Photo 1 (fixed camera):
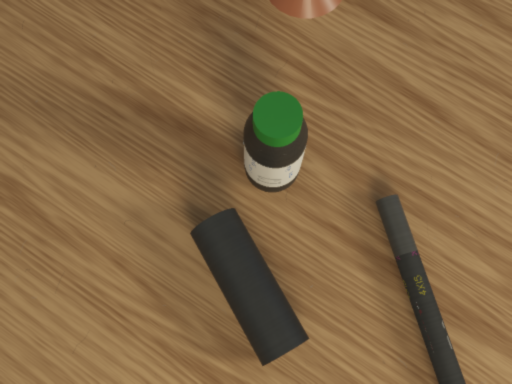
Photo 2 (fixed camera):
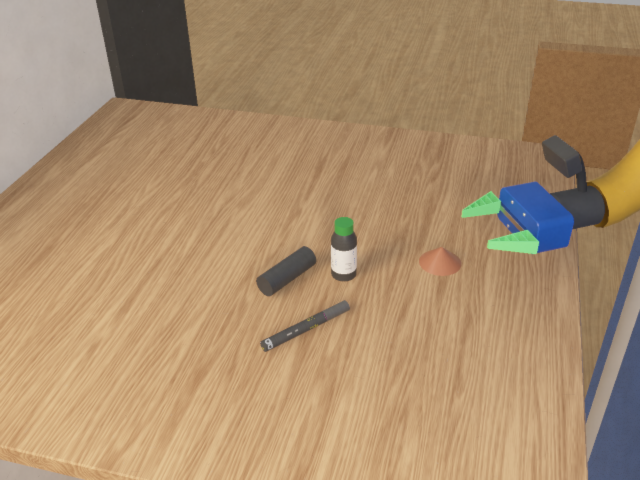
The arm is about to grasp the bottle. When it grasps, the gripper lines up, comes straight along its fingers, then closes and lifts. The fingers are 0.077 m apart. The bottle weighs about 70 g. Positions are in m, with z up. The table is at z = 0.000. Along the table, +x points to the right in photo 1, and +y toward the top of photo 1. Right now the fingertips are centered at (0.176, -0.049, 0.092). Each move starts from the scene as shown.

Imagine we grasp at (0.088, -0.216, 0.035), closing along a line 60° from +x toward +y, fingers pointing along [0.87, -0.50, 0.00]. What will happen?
It slips out as the fingers close.

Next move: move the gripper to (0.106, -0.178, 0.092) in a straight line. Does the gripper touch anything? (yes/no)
no

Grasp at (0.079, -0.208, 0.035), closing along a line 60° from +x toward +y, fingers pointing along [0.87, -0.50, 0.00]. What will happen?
The fingers miss it, and close on air.
